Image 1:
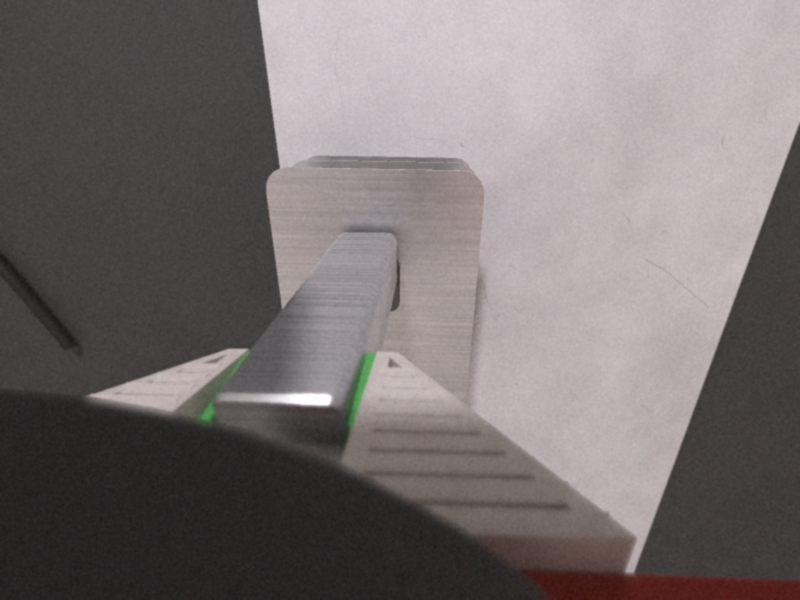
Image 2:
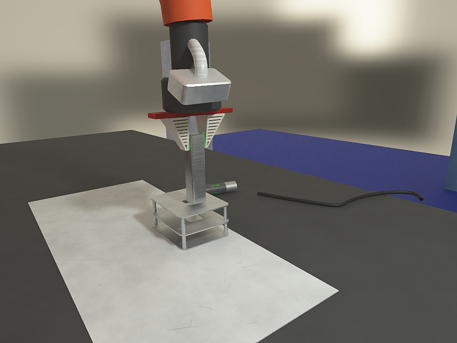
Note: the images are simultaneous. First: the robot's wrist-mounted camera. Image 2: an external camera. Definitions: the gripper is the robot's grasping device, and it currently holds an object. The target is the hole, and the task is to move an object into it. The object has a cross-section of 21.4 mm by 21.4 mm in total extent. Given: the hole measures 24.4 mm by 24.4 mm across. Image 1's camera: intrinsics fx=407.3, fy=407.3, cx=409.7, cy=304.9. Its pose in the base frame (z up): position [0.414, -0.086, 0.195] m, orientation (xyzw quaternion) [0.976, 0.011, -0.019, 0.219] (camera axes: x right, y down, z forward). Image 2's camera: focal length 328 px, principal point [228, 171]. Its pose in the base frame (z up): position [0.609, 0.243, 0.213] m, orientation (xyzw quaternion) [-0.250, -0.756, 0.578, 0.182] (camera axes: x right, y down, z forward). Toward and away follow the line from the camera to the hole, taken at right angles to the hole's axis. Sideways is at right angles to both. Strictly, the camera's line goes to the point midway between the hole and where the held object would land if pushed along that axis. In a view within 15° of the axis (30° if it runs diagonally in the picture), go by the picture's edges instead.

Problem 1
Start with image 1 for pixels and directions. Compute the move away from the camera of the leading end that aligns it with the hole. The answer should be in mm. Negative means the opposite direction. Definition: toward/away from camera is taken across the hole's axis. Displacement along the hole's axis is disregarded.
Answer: 10.5
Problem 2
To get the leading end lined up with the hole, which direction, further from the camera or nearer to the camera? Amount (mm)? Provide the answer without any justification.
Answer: Further, 10.5 mm
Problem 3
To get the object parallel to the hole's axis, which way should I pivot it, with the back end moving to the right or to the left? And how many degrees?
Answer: 0°
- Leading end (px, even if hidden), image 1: [368, 259]
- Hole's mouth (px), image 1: [368, 283]
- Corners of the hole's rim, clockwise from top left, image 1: [336, 253], [399, 254], [399, 312], [340, 310]
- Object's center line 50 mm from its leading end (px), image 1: [341, 321]
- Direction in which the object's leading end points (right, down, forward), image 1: [0.05, -0.42, 0.90]
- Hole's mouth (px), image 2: [192, 201]
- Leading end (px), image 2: [196, 201]
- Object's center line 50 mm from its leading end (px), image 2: [195, 166]
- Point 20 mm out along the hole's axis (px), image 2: [192, 188]
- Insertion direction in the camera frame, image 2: [0.01, 0.96, 0.27]
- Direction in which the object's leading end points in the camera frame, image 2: [0.01, 0.96, 0.26]
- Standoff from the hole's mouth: 3.5 mm
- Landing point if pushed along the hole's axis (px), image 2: [196, 203]
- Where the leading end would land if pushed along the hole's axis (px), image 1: [369, 256]
